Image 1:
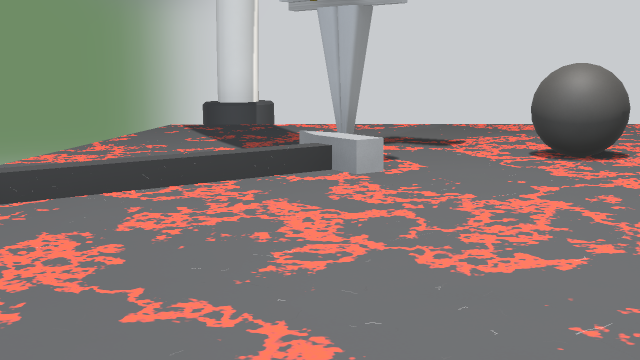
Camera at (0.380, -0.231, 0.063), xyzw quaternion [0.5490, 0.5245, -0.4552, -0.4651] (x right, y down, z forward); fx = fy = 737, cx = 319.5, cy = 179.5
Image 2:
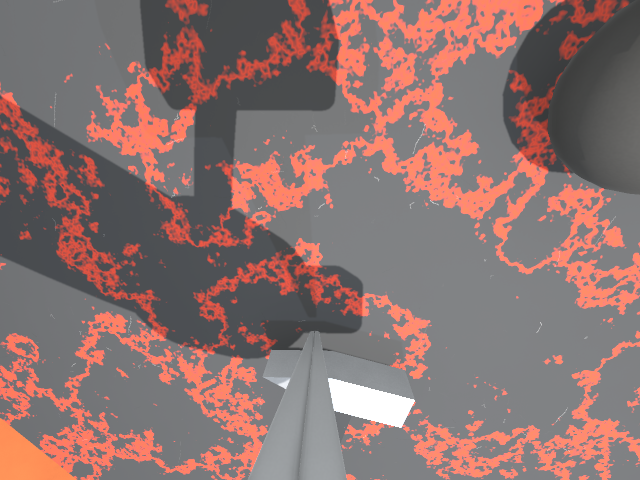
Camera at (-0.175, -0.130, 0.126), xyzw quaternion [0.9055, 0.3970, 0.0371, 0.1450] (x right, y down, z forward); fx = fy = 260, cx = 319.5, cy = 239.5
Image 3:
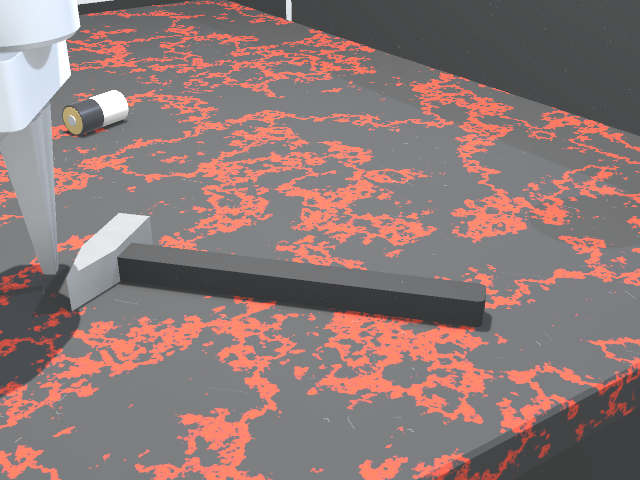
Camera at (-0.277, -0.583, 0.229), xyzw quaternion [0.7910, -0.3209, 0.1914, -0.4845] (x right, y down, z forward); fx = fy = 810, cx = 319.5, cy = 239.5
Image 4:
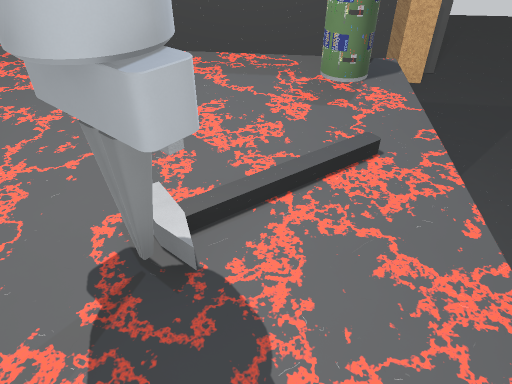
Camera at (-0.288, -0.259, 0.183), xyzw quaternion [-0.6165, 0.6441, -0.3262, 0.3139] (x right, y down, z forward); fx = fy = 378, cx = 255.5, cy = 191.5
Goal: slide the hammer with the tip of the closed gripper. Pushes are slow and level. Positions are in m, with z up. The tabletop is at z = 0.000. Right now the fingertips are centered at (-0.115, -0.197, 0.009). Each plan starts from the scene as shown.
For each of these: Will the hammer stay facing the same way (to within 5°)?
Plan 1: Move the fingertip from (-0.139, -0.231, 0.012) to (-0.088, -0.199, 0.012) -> Yes.
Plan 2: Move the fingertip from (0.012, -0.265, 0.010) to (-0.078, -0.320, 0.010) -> No.
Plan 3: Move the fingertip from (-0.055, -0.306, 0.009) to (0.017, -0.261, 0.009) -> No.
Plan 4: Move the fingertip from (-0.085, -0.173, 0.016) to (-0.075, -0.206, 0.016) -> Yes.
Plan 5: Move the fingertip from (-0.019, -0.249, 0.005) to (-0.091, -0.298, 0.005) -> No.
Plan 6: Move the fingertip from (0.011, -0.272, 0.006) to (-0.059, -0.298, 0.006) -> No.
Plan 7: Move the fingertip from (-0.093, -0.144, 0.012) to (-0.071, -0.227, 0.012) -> Yes.
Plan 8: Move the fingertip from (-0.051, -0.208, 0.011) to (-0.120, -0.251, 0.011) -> No.
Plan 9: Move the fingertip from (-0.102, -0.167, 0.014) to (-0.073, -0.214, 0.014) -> Yes.
